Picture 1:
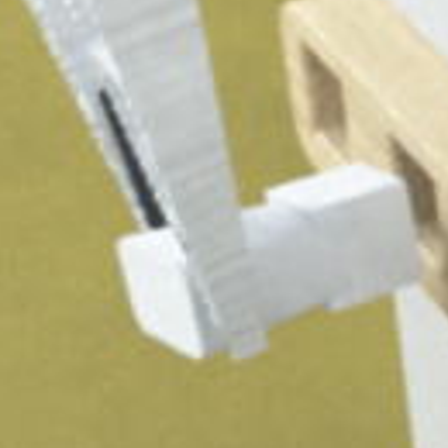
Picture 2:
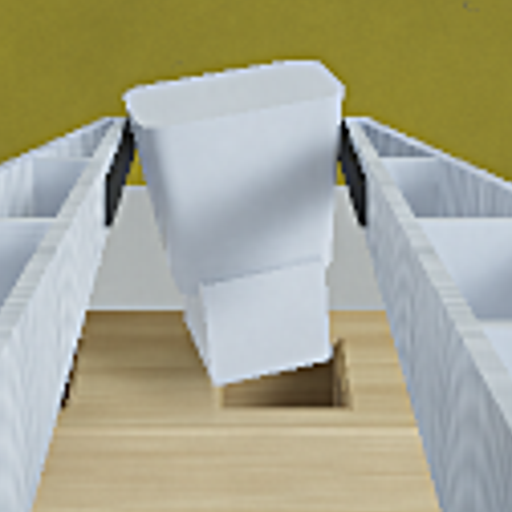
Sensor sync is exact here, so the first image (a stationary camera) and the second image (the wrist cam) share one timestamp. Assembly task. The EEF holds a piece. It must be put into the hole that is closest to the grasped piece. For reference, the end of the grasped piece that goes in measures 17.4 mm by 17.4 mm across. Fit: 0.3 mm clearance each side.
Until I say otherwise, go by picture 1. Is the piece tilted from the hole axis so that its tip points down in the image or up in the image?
up

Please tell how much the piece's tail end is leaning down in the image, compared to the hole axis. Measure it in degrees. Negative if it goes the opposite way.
2

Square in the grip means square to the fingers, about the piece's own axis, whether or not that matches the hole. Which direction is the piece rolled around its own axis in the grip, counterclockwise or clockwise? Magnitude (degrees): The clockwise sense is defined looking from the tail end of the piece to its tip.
counterclockwise, 15°

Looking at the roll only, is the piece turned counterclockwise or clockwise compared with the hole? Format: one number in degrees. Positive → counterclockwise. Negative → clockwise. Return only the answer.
15

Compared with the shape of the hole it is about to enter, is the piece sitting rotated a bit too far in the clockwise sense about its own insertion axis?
No

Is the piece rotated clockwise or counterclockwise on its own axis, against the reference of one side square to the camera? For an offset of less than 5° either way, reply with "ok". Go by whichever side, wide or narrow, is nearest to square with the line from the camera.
clockwise

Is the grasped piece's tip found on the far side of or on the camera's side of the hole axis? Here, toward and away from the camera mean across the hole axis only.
camera's side

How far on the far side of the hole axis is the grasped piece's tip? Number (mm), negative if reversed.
-3.7

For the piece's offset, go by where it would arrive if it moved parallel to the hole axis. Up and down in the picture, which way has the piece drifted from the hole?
Down

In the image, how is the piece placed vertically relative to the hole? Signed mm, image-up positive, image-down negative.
-1.0 mm

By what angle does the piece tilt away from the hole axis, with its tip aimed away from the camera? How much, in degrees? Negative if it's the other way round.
5

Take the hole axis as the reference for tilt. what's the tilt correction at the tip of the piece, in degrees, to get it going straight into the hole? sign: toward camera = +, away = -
+5°
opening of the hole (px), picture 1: (416, 206)
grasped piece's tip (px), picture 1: (393, 219)
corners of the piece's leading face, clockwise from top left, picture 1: (361, 164), (404, 180), (426, 276), (382, 257)
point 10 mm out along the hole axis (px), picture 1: (359, 223)
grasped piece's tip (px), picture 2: (256, 343)
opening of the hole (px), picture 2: (280, 370)
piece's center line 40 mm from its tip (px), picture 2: (232, 94)
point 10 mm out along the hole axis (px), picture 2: (281, 313)
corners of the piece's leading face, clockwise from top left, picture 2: (189, 326), (293, 304), (327, 360), (215, 386)
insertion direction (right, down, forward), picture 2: [0.00, 0.93, 0.37]
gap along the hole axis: 5.5 mm
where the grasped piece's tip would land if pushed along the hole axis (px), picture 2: (256, 374)
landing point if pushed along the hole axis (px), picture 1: (425, 210)

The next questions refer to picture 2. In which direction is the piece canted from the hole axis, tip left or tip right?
right

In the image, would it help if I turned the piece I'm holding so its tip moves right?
No
